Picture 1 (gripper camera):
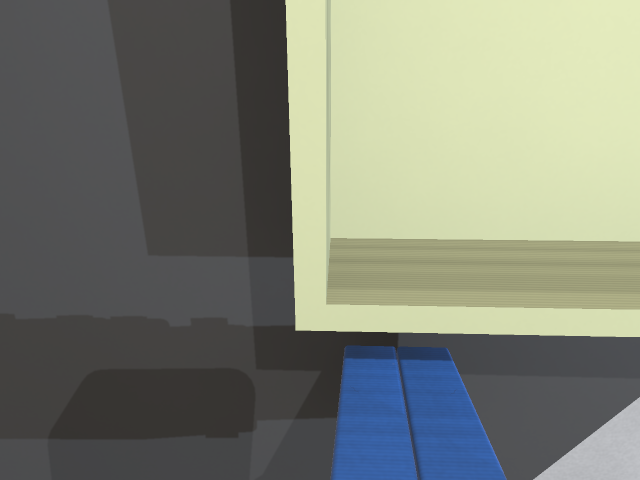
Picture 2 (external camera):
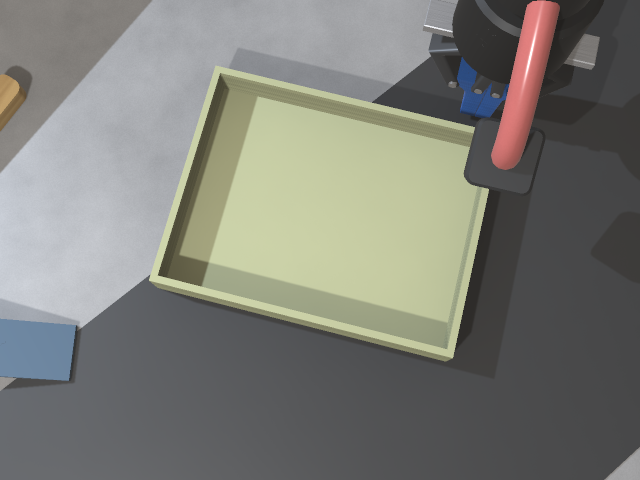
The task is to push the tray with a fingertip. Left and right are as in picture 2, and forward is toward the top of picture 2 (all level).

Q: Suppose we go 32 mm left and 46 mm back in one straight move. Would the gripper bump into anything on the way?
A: Yes
